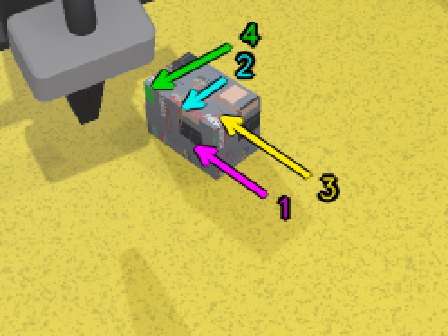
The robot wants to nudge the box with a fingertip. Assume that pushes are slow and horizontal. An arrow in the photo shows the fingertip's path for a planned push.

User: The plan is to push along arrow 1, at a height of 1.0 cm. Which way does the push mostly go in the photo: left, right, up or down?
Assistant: left

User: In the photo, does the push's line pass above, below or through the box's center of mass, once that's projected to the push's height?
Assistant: Below it

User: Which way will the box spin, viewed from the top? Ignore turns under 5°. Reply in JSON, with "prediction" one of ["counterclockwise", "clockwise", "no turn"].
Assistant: {"prediction": "clockwise"}
